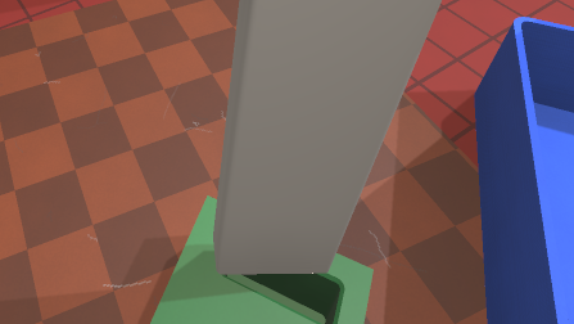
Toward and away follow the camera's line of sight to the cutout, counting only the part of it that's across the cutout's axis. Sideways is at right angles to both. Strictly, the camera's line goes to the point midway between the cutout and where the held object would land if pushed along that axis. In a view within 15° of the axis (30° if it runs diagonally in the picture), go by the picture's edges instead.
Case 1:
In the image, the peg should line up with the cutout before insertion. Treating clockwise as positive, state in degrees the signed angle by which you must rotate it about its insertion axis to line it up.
+27°

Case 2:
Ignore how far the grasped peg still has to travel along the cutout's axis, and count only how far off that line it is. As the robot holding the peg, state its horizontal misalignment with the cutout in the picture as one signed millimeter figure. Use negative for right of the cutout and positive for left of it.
+4.9 mm

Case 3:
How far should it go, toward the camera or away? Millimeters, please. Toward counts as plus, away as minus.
+2.5 mm

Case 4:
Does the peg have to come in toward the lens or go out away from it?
in

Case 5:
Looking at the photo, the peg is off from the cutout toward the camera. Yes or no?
No
